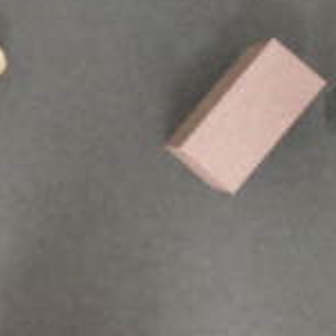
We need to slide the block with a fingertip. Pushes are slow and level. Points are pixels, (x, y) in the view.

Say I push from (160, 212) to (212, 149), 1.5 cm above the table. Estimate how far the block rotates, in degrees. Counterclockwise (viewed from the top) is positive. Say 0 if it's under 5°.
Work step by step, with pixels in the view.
In the view, it goes mostly up.
The center of mass is at (240, 116).
The push's line passes through the center of mass.
Pushing up, through the center of mass, slides it with almost no turn.
Answer: 0
